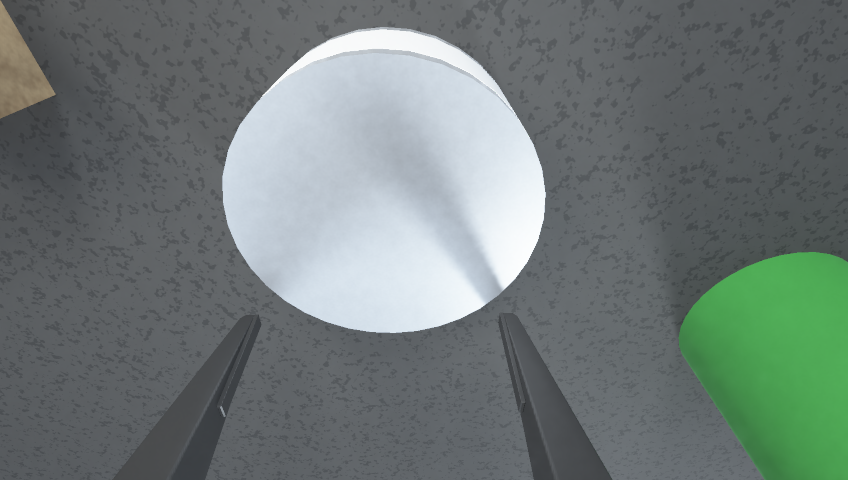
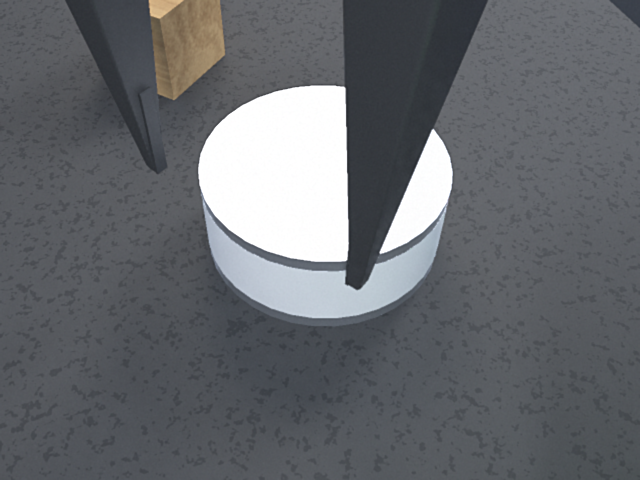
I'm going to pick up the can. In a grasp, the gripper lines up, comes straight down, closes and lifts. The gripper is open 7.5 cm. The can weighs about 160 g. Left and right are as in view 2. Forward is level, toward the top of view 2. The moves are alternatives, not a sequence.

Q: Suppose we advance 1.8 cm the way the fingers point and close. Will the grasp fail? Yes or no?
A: Yes

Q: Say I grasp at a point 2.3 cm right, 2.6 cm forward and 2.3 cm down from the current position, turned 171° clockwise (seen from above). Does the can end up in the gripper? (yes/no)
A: no
